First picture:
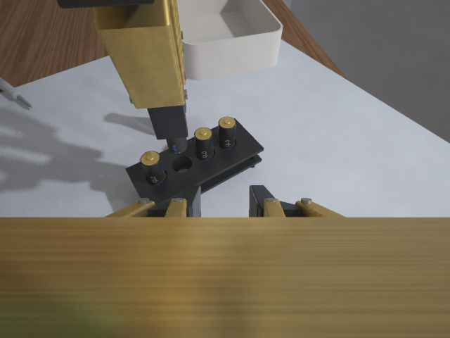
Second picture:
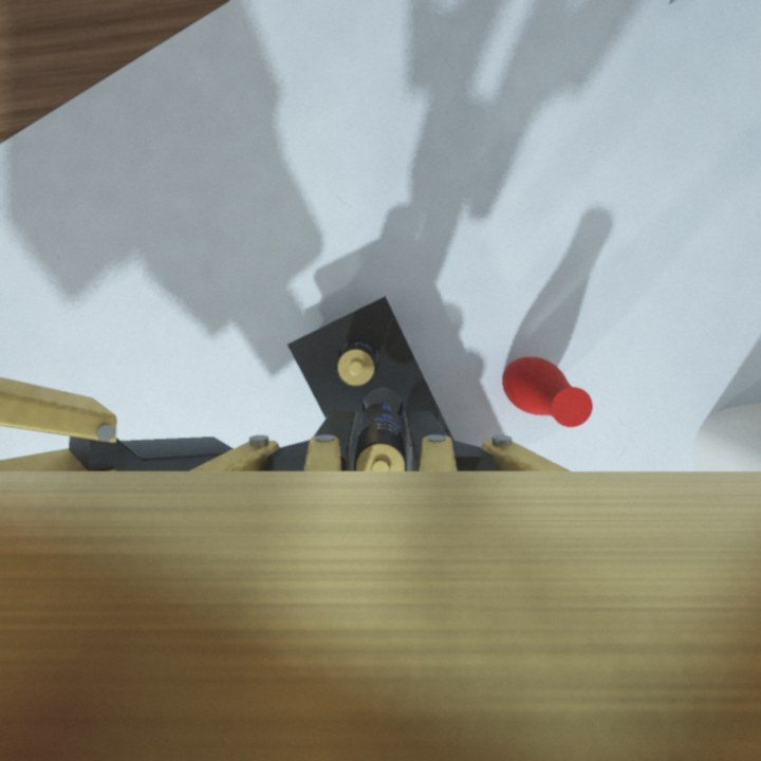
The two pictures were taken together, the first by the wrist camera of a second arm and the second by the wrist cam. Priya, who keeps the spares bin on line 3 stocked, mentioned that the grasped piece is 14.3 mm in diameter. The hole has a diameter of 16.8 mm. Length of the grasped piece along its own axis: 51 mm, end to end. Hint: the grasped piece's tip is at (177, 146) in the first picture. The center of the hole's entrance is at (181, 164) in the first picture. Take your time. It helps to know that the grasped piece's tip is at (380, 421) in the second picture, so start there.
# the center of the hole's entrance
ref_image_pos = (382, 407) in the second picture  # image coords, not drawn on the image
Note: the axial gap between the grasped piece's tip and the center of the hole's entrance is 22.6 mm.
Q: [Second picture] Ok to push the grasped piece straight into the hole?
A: Yes. It's lined up and straight, so guide it straight in.
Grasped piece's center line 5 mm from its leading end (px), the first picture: (176, 142)
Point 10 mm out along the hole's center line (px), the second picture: (382, 413)
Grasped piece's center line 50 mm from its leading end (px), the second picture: (380, 467)
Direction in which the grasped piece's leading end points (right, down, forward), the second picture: [0.00, -0.16, 0.99]
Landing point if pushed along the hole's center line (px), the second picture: (380, 408)
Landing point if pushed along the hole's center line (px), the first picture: (181, 164)
